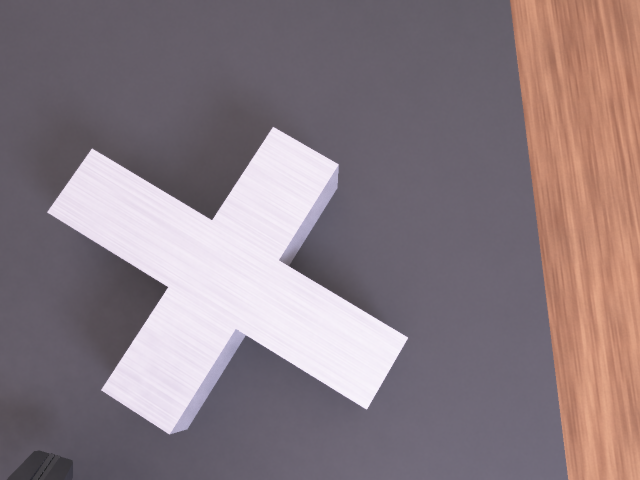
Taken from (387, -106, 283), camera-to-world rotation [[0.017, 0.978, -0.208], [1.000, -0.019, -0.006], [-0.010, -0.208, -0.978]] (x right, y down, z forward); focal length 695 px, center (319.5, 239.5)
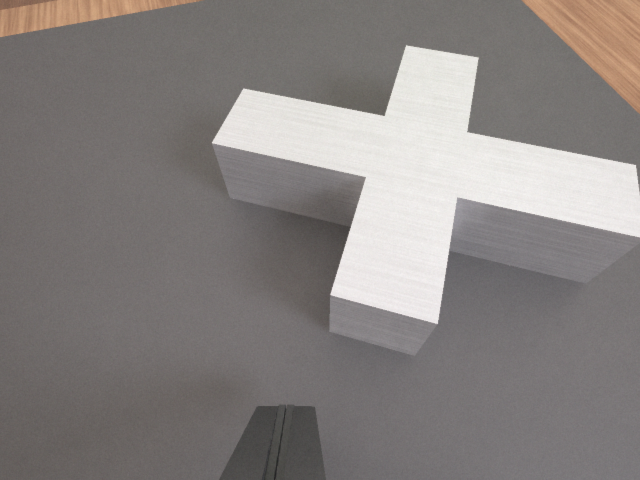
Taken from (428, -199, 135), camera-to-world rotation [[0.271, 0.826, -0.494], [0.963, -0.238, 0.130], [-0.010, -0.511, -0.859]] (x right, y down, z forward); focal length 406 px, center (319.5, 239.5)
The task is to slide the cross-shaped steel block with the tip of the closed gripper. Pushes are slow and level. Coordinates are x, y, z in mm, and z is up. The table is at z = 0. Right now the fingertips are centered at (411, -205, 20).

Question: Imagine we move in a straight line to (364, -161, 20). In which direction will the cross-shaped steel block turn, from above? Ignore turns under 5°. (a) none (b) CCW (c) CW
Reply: a
